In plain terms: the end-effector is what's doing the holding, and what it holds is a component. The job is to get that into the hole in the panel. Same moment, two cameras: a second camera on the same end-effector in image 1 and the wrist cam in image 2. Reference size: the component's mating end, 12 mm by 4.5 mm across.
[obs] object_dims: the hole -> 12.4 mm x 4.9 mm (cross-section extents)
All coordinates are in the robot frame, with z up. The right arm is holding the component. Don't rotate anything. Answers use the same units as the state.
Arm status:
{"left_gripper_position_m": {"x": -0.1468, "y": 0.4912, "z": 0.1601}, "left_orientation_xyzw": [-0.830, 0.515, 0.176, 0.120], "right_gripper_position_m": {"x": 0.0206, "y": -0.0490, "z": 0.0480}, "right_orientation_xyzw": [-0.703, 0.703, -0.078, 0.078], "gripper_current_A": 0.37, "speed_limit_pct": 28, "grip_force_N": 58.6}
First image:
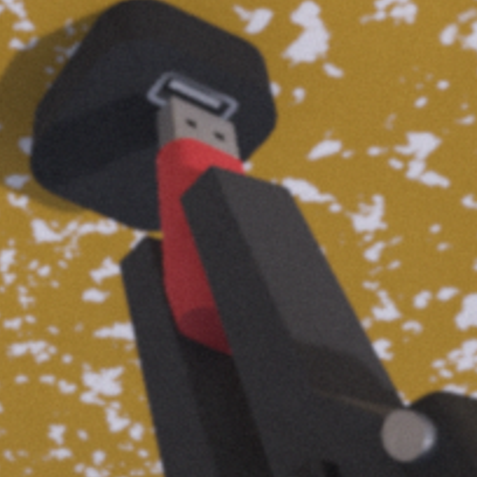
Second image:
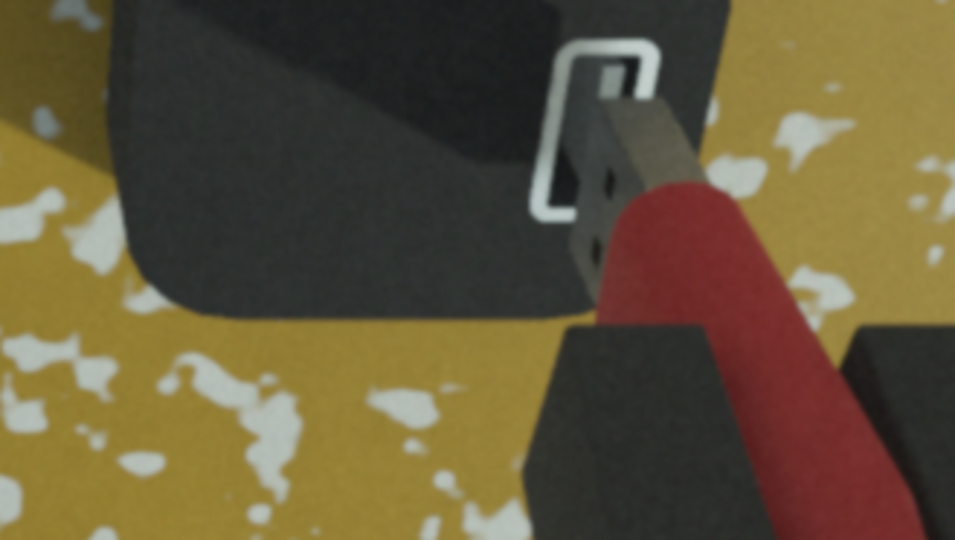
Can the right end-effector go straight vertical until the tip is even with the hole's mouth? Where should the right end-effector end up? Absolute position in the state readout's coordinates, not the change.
{"x": 0.0206, "y": -0.0490, "z": 0.0426}
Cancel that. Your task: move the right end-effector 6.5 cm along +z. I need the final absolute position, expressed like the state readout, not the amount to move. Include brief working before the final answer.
Now at {"x": 0.0206, "y": -0.0490, "z": 0.0480}
Move by {"x": 0.0000, "y": 0.0000, "z": 0.0650}
x: 0.0206 + 0.0000 = 0.0206
y: -0.0490 + 0.0000 = -0.0490
z: 0.0480 + 0.0650 = 0.1130
Answer: {"x": 0.0206, "y": -0.0490, "z": 0.1130}
